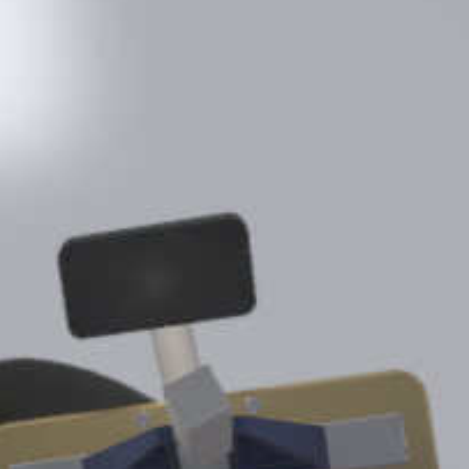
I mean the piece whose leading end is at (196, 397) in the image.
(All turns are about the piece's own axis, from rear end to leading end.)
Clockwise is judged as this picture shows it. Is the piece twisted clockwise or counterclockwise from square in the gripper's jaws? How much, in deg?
counterclockwise, 21°
